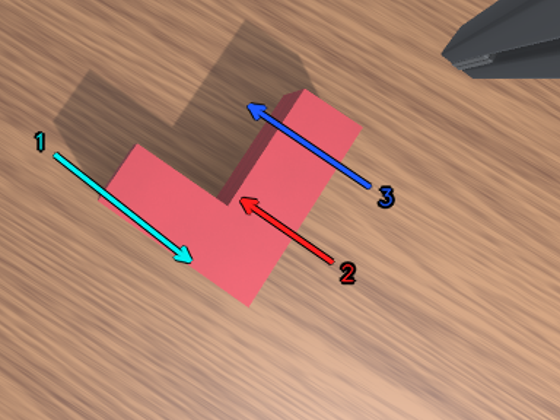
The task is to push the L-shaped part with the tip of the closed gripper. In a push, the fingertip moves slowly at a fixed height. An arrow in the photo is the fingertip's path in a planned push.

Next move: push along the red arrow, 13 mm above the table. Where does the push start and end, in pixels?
From (331, 261) to (242, 200)

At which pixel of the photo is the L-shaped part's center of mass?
(230, 195)

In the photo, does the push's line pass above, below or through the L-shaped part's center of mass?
Through it

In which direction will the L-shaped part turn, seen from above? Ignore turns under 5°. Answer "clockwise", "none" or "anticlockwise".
none
